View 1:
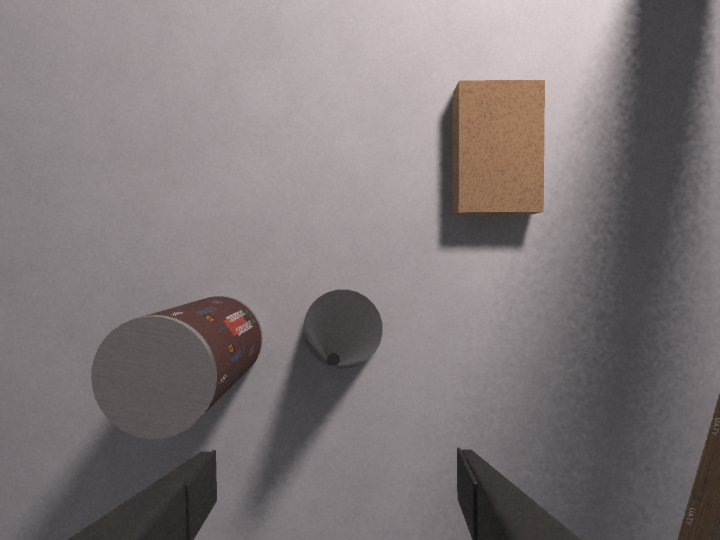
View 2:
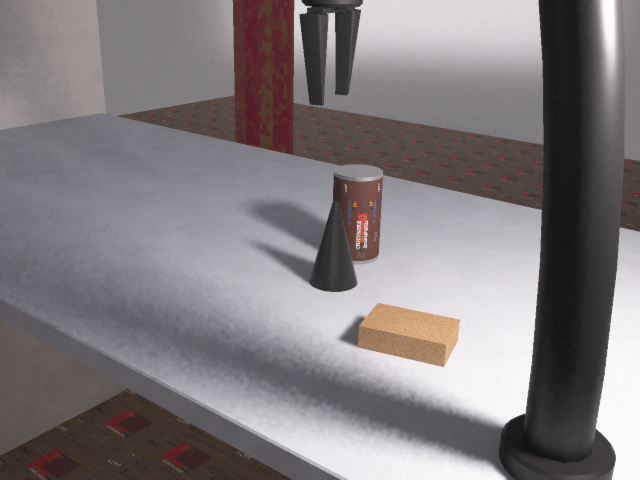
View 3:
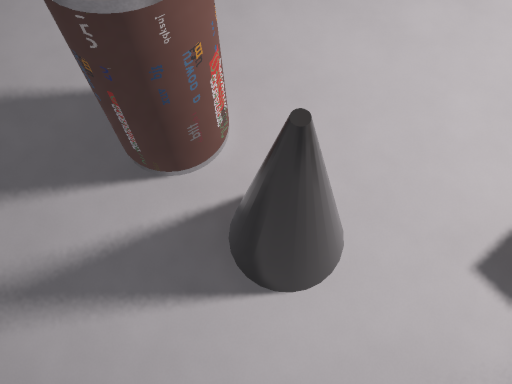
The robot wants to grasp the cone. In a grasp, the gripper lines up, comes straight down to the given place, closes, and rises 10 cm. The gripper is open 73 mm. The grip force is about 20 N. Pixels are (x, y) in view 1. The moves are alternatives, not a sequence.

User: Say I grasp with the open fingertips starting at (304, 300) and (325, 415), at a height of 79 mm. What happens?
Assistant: It slips out as the fingers close.

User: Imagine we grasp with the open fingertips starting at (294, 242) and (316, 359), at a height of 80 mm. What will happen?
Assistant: A finger hits the cone on the way in.

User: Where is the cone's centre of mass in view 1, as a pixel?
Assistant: (340, 335)

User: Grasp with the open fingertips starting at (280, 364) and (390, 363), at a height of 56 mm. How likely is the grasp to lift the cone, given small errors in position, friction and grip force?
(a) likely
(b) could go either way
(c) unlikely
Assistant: b

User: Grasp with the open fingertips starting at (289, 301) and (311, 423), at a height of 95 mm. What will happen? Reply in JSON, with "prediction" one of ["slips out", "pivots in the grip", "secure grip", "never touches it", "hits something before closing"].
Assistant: {"prediction": "never touches it"}

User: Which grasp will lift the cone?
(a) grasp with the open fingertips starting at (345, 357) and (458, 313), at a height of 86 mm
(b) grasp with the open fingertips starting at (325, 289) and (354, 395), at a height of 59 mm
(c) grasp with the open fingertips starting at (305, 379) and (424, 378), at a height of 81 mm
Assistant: (b)

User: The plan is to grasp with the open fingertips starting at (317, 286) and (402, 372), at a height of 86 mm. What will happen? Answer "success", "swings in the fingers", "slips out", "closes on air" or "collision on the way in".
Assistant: closes on air

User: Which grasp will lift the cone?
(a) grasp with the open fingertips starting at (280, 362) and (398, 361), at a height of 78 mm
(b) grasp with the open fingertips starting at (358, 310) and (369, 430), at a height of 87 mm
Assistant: (a)
